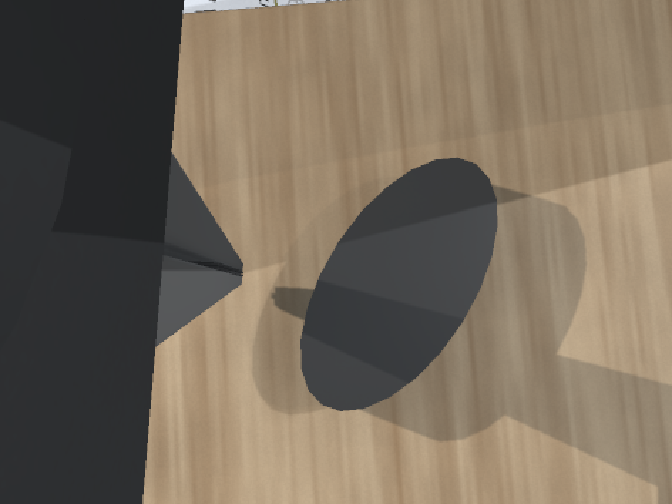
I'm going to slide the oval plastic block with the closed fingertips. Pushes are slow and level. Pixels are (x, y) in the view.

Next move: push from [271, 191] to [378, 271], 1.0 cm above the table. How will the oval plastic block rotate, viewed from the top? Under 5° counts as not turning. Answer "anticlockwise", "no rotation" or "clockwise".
no rotation

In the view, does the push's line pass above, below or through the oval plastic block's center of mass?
Through it

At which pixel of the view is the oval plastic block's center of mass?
[396, 282]

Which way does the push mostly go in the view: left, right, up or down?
right
